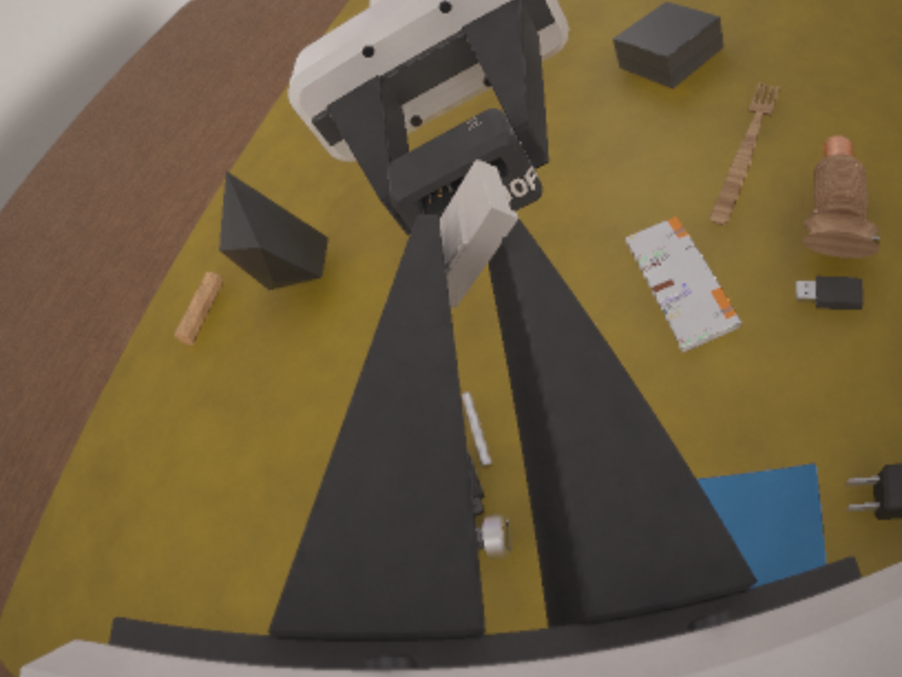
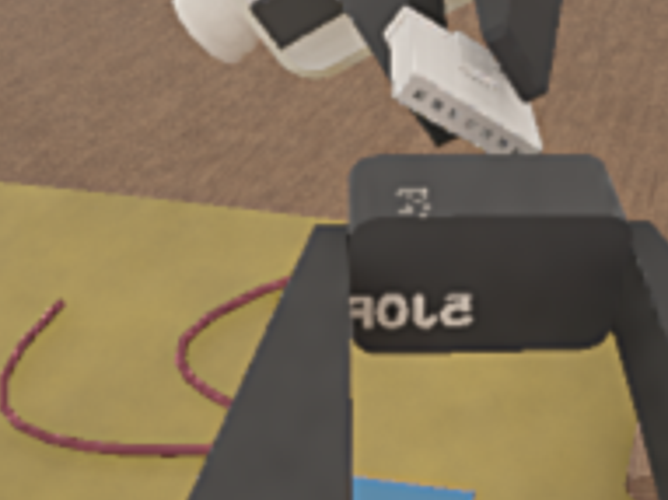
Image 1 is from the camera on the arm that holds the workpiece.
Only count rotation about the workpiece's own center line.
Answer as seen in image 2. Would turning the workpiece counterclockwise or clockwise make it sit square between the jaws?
Clockwise
